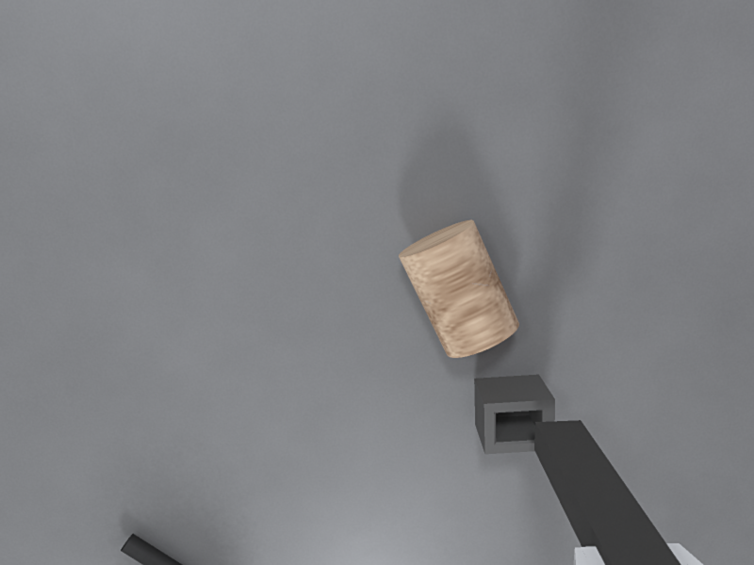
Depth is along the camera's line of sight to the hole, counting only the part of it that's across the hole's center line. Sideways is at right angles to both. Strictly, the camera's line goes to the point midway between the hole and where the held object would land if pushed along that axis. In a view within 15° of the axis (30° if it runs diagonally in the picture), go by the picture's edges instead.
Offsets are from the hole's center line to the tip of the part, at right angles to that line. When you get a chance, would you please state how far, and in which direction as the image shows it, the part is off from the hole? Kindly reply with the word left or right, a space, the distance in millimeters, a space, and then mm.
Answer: right 9.2 mm
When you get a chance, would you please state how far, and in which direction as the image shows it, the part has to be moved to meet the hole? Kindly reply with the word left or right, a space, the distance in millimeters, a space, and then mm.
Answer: left 9.2 mm
